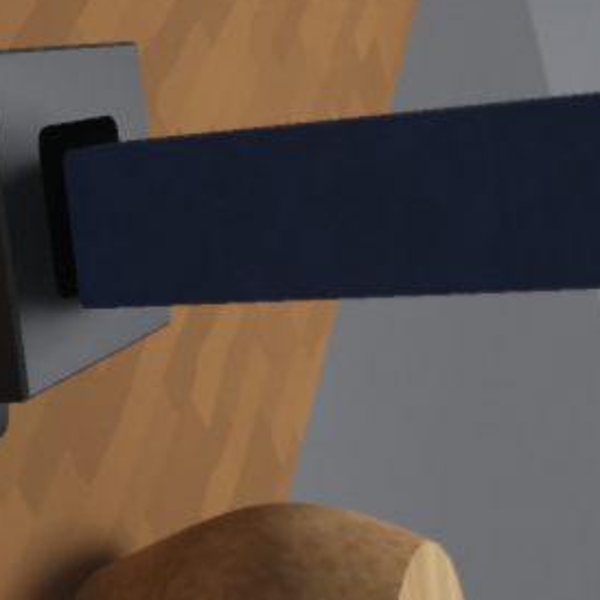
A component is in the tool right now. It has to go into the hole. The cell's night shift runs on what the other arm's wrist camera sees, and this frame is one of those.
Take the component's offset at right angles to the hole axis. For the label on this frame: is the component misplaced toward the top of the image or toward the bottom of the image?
Bottom

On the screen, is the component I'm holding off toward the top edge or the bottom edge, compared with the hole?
bottom

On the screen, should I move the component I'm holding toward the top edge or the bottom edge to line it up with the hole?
top

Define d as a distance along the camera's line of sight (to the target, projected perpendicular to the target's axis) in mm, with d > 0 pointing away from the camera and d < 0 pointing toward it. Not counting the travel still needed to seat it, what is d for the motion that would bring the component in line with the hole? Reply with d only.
-1.8

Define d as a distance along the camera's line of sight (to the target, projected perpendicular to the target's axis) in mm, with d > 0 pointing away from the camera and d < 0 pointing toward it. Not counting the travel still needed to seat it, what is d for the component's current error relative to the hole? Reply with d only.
1.8

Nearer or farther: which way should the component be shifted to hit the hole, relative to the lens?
Nearer
